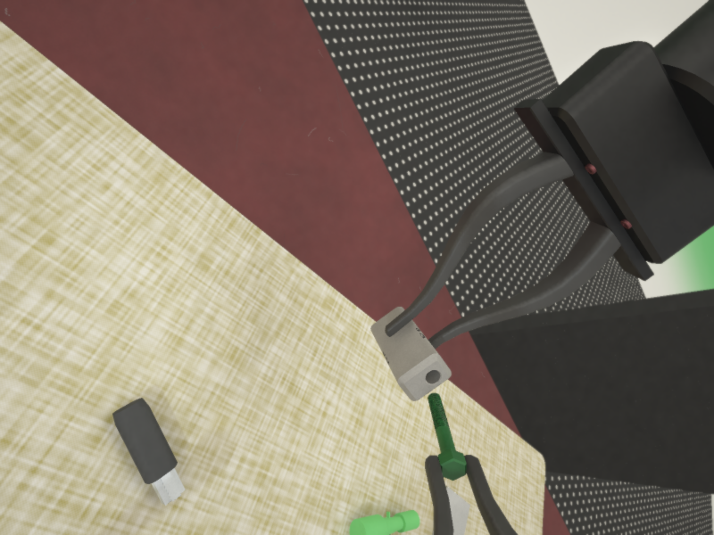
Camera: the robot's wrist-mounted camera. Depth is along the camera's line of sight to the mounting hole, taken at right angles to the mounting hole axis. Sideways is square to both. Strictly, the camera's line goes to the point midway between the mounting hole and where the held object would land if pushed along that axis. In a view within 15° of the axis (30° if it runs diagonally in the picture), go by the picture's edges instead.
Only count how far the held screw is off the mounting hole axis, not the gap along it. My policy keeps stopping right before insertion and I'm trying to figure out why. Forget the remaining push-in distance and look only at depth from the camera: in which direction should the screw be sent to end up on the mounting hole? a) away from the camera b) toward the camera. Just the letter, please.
b
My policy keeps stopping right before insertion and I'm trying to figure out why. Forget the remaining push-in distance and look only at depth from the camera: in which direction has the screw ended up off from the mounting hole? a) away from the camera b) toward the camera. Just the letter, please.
a
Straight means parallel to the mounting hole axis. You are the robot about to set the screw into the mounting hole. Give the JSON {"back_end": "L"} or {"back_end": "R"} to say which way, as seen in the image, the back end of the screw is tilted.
{"back_end": "L"}
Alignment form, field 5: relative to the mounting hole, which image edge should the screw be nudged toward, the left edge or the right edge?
Right edge
